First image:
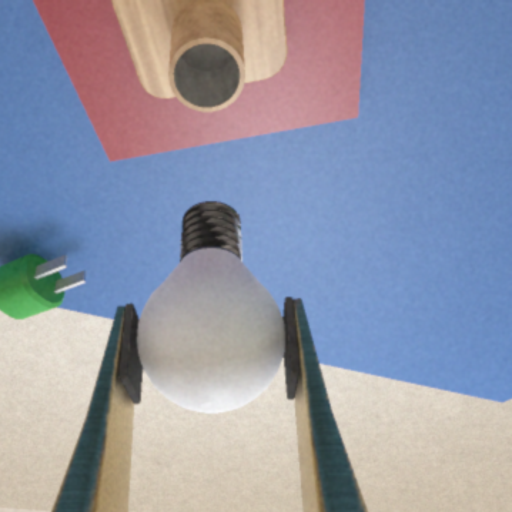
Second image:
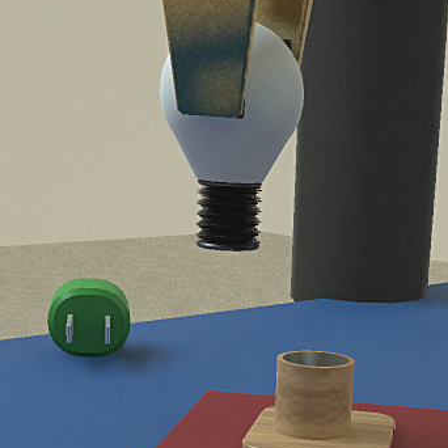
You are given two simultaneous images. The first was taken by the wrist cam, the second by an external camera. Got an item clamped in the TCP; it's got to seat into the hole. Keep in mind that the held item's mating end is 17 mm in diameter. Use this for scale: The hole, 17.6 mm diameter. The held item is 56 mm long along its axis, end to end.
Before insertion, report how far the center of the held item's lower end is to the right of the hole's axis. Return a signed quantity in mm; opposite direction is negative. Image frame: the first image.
1.3

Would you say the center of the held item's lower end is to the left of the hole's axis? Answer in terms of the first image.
no

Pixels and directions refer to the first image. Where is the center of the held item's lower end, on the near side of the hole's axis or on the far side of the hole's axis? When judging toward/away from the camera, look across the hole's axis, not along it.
far side
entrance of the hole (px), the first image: [206, 77]
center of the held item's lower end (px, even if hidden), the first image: [211, 221]
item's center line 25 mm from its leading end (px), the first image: [211, 294]
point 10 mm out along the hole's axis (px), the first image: [206, 101]
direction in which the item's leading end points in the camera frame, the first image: [0.00, -0.87, 0.49]
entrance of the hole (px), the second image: [316, 359]
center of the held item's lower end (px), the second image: [227, 247]
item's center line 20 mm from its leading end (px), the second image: [230, 167]
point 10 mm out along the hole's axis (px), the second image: [318, 321]
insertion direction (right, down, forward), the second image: [-0.06, 0.95, 0.29]
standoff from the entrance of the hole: 26.7 mm
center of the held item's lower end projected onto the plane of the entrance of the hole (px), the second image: [224, 348]
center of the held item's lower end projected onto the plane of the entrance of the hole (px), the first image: [211, 156]

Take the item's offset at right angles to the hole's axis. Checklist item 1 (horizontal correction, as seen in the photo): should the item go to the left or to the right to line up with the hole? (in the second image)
Right

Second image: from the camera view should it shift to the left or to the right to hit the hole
to the right
